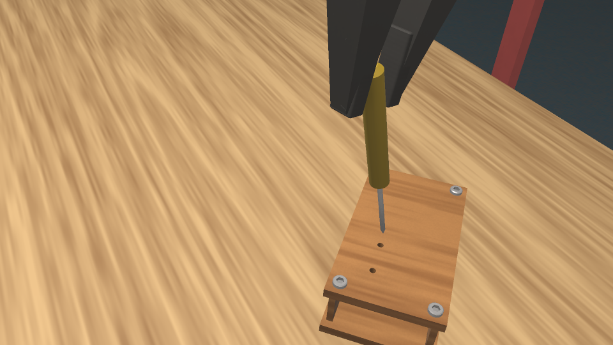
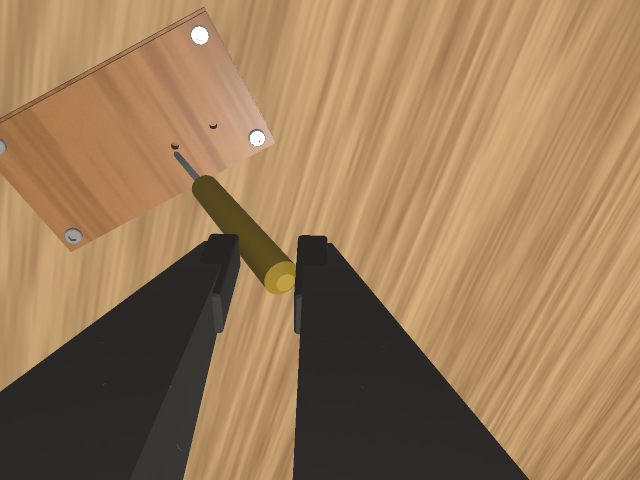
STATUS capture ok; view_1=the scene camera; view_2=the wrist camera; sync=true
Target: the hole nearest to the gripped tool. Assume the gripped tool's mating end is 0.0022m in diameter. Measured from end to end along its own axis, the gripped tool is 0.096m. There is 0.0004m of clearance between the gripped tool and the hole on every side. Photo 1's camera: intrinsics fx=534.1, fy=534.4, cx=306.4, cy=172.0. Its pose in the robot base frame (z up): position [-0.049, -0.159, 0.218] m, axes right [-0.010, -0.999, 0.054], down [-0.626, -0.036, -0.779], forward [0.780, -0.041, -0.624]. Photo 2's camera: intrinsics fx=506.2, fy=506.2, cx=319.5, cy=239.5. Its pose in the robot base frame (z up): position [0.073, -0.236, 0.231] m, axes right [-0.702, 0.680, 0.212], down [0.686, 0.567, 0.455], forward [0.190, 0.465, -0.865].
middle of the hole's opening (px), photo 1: [380, 245]
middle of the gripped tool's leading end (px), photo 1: [383, 233]
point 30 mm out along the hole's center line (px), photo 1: [390, 196]
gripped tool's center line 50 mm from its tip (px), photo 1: [377, 160]
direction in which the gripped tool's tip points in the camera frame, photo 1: [0.15, 0.64, 0.75]
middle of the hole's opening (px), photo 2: [174, 145]
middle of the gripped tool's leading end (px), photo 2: [174, 152]
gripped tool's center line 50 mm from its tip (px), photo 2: [218, 203]
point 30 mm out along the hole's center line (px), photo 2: [171, 173]
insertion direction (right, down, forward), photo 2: [-0.21, -0.46, 0.86]
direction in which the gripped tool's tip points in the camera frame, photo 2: [-0.47, -0.43, 0.77]
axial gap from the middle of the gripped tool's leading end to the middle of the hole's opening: 8.1 mm
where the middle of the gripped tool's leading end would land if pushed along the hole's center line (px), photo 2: [175, 145]
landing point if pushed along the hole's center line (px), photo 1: [380, 245]
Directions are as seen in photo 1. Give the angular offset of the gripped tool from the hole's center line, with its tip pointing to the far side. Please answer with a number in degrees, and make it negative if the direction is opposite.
+13
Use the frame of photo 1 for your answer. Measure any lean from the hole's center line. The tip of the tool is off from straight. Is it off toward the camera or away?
away
